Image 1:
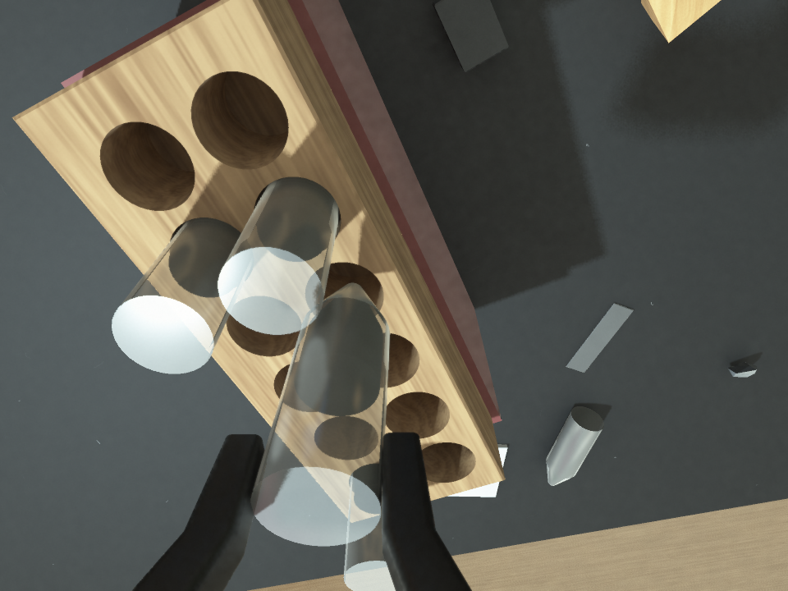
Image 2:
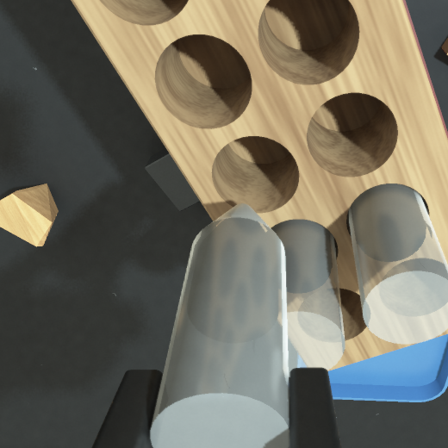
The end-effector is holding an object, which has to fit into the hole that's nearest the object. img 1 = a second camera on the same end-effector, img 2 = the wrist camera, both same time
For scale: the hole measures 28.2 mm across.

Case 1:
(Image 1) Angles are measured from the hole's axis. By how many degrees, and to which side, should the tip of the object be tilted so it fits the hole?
2° to the left
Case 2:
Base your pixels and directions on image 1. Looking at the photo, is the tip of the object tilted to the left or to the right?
To the right.
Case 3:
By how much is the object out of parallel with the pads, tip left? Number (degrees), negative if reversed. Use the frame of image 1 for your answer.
-2
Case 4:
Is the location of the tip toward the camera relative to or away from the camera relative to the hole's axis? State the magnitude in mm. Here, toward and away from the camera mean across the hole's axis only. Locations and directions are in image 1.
Toward, 8.5 mm
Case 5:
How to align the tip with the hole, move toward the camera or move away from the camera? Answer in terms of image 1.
Away
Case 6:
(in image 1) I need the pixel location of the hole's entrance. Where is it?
[344, 296]
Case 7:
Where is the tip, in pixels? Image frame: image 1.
[353, 291]
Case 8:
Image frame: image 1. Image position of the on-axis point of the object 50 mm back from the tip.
[335, 397]
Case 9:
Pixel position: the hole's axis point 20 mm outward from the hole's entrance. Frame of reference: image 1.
[340, 330]
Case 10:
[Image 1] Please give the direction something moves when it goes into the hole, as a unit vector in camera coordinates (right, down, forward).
[-0.01, -0.55, 0.84]
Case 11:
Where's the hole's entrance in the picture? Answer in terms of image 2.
[255, 176]
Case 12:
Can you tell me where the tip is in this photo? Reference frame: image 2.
[242, 212]
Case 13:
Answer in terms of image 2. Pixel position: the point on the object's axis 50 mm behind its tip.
[232, 323]
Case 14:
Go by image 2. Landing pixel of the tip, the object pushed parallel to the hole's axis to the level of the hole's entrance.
[244, 197]
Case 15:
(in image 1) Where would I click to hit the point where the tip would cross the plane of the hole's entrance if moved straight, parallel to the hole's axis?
[354, 277]
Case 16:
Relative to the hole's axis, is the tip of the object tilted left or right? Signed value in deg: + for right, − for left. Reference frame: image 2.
-2
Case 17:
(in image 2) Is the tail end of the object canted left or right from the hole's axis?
Right
